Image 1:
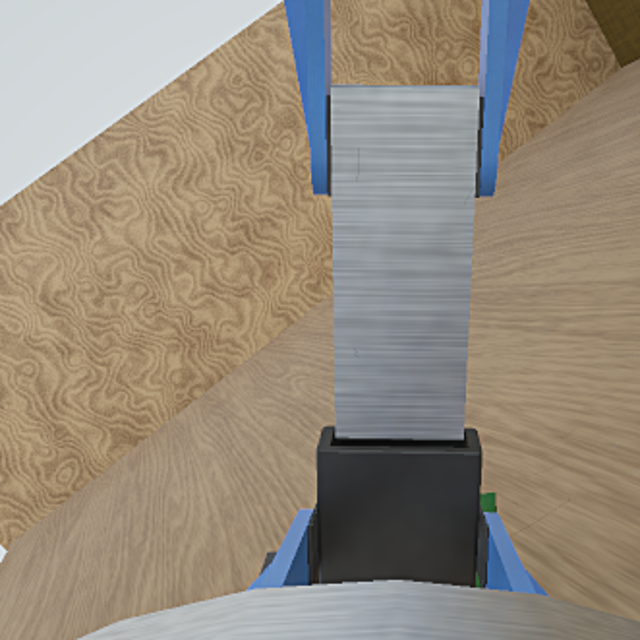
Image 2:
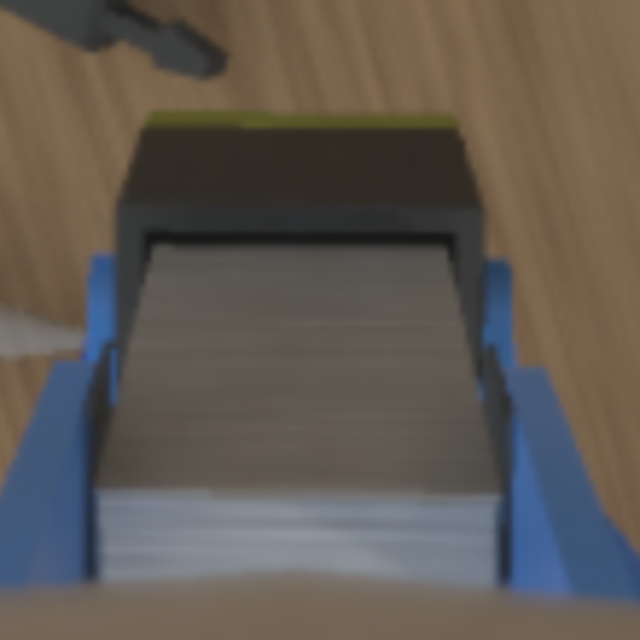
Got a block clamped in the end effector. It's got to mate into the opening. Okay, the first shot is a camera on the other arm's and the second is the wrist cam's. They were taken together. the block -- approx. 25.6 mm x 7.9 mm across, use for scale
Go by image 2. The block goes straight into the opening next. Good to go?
Yes. It's lined up and straight, so push it straight in.

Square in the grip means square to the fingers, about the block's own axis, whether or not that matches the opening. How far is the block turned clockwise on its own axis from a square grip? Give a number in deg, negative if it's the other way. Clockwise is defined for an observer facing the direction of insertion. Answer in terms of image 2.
0

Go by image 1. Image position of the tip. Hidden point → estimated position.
(399, 434)

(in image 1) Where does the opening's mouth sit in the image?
(399, 438)

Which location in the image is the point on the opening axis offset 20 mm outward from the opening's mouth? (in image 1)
(401, 341)

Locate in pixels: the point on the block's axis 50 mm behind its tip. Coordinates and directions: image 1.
(403, 173)

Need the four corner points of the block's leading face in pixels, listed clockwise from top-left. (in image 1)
(340, 427), (459, 429), (461, 440), (337, 438)

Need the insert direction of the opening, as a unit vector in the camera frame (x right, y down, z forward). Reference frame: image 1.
[-0.01, 0.93, 0.37]

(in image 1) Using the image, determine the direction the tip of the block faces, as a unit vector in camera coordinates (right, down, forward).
[-0.01, 0.93, 0.37]

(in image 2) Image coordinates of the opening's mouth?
(299, 286)

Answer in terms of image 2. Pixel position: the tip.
(299, 289)

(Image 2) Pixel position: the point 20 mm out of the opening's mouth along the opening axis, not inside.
(298, 350)

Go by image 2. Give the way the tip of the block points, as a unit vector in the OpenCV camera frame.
[0.04, -0.21, 0.98]

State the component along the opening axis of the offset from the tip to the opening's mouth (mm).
1 mm

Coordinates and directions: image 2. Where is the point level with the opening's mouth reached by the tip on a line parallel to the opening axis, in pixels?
(299, 286)

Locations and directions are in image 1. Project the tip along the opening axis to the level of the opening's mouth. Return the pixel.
(399, 438)

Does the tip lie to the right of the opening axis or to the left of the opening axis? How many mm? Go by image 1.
0 mm
